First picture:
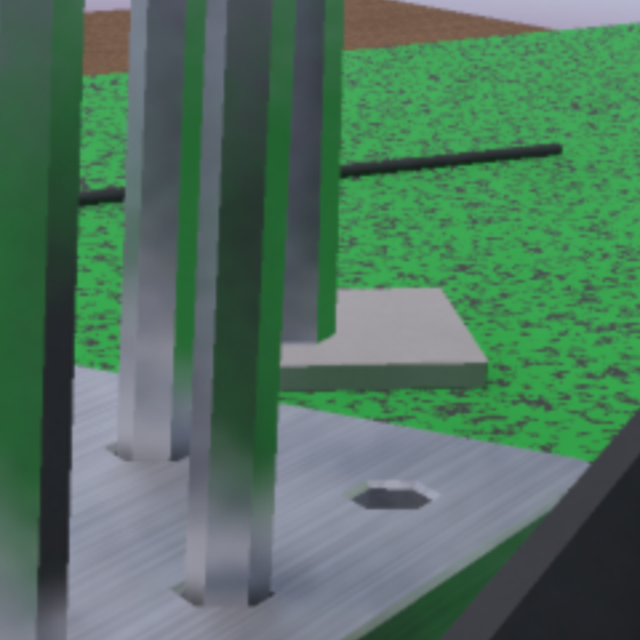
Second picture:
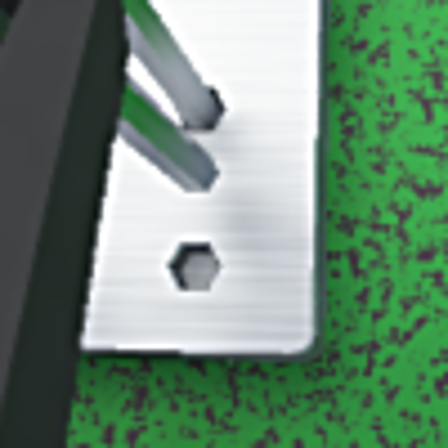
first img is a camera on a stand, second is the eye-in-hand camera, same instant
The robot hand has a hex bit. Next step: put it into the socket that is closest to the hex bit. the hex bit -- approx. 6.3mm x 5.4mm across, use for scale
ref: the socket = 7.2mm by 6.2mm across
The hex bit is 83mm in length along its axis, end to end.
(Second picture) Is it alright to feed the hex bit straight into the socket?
No. Tilt the hex bit's tail end 2° right, pivoting on its tip. Move the hex bit 0.0026 m left and 0.0112 m down in the image. Then push it straight in.
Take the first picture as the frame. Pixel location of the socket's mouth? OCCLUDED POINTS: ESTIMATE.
(391, 494)
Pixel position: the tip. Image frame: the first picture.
(298, 337)
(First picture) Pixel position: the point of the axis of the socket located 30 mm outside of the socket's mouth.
(409, 152)
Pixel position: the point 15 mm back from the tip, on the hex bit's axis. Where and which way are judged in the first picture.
(302, 170)
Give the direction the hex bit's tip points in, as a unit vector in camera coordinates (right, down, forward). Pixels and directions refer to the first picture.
[-0.07, 0.98, 0.20]
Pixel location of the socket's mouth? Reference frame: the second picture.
(193, 266)
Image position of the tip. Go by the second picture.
(198, 174)
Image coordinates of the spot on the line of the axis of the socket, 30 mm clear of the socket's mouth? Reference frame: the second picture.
(145, 232)
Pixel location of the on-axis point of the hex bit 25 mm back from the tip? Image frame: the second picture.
(149, 130)
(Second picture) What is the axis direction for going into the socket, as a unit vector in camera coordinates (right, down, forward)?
[0.04, 0.34, 0.94]
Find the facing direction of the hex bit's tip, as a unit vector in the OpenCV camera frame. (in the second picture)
[0.08, 0.34, 0.94]
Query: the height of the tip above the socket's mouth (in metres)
0.0116
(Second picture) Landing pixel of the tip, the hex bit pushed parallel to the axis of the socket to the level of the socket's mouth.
(213, 190)
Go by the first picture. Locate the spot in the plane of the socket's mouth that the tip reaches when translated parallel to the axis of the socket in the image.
(293, 464)
